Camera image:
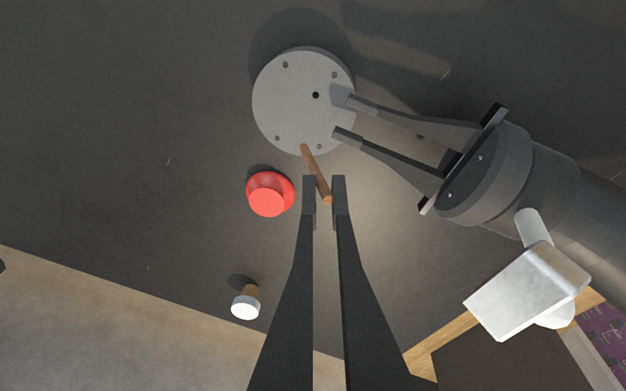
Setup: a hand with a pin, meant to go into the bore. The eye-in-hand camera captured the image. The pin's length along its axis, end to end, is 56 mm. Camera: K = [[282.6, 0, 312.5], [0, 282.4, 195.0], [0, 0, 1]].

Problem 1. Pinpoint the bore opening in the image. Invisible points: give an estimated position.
(315, 95)
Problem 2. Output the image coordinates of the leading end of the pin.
(303, 146)
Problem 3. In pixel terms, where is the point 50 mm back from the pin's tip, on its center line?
(325, 192)
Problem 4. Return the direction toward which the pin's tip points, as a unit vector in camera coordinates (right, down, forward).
[-0.23, -0.56, 0.80]
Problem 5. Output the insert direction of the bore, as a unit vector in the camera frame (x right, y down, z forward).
[0.09, -0.57, 0.82]
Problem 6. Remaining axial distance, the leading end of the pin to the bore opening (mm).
Unclear from this far: about 65 to 90 mm. A closer look would help.
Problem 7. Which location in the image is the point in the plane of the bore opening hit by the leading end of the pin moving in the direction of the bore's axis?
(314, 106)
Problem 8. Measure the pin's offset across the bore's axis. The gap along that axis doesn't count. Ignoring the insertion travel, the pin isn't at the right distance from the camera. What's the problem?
It's too far from the camera.
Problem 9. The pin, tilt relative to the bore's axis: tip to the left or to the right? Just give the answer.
Left
